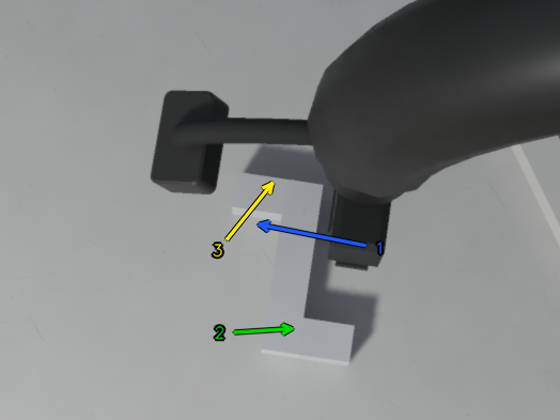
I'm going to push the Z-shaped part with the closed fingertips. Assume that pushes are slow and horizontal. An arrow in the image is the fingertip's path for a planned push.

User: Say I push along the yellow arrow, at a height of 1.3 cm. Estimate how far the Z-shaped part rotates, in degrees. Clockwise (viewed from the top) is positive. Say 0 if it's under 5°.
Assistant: 20
